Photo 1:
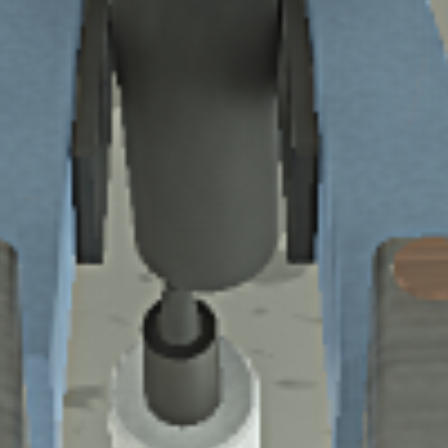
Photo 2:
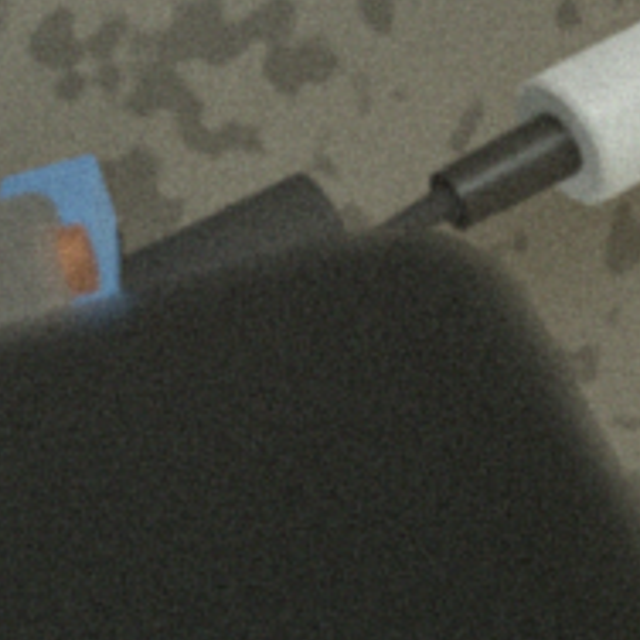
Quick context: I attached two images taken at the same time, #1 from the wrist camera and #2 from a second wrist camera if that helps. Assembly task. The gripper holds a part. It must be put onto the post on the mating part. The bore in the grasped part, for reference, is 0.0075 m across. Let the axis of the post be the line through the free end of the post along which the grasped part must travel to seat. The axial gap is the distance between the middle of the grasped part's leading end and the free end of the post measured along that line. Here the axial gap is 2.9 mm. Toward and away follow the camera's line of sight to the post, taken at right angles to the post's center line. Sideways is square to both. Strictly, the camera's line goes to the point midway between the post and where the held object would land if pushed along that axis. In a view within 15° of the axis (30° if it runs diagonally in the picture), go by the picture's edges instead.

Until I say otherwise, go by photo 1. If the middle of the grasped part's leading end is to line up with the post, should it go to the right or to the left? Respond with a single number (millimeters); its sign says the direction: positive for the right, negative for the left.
-2.5
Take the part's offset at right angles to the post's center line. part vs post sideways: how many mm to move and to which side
2.5 mm, left
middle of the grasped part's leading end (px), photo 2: (327, 224)
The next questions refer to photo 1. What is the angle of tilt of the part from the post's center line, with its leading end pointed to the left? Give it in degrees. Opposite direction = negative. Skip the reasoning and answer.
-1
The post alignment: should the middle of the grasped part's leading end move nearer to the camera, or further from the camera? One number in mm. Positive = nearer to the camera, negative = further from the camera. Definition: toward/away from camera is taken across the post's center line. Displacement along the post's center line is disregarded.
2.4
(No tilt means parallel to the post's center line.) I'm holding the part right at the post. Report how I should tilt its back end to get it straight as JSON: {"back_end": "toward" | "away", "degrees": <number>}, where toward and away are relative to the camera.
{"back_end": "toward", "degrees": 4}
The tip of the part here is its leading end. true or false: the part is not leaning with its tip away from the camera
true
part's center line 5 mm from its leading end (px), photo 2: (281, 247)
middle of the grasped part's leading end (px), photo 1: (206, 234)
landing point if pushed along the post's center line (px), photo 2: (352, 211)
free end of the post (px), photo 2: (371, 242)
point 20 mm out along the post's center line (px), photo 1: (169, 147)
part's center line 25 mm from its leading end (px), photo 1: (195, 38)
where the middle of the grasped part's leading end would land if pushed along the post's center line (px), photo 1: (207, 251)
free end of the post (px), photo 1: (176, 278)
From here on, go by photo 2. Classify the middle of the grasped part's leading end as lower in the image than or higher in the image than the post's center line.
higher
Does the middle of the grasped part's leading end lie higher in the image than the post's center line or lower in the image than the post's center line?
higher
